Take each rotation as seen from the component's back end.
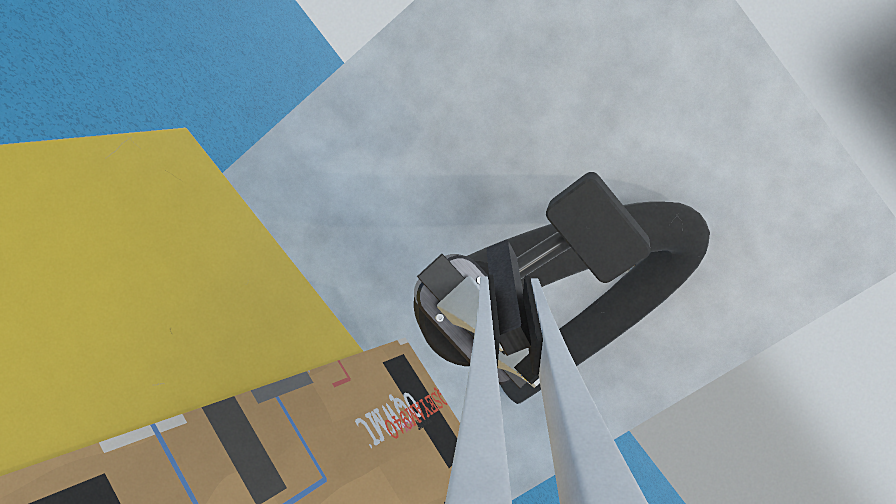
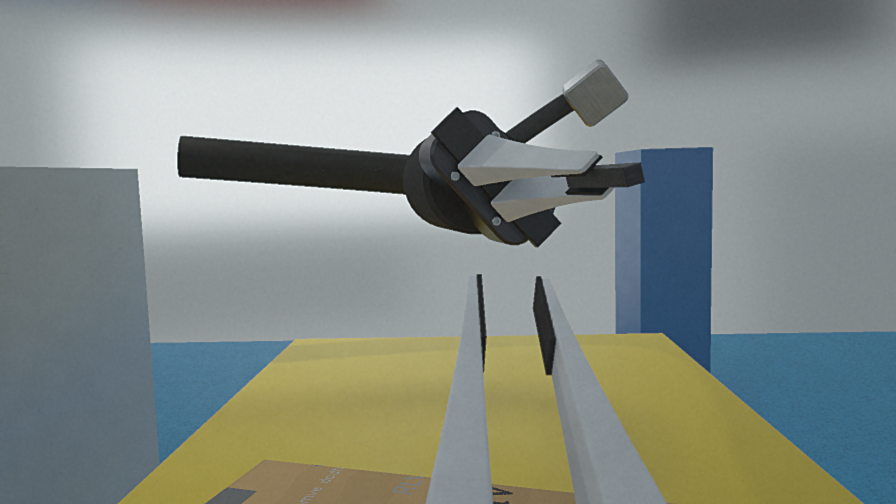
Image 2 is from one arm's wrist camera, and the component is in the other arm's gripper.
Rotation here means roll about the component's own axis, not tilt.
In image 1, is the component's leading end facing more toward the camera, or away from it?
away

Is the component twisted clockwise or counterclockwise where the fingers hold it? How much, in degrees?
counterclockwise, 29 degrees

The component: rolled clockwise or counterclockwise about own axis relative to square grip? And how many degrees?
counterclockwise, 29 degrees
